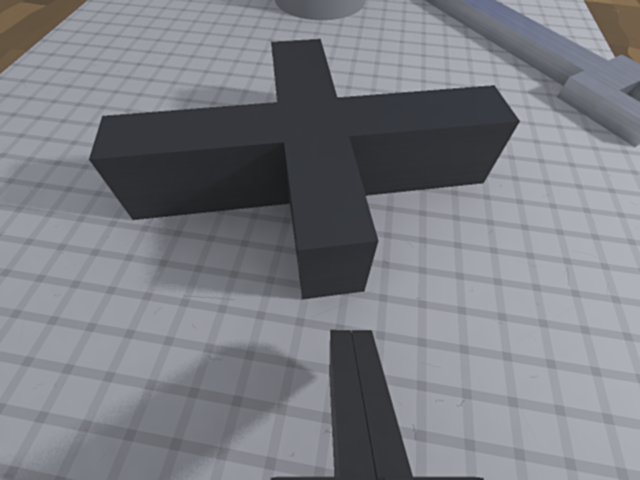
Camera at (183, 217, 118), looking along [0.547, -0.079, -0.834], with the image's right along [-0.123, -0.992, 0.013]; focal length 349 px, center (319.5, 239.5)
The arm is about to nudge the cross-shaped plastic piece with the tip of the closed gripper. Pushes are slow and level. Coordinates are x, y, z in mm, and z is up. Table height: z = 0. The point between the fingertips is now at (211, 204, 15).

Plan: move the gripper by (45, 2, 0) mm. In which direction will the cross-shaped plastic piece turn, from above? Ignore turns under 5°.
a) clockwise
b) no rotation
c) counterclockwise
b

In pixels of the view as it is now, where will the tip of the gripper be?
(321, 225)
